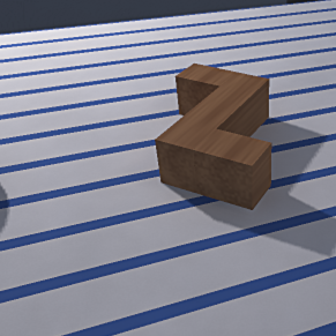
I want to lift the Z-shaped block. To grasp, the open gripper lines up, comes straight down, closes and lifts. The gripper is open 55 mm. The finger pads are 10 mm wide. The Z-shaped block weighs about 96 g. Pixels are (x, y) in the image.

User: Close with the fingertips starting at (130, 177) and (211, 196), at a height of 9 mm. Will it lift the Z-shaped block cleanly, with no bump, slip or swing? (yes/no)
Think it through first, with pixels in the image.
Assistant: Way in: clear.
Between the pads: nothing. They close 3 mm to the side of it.
Answer: no
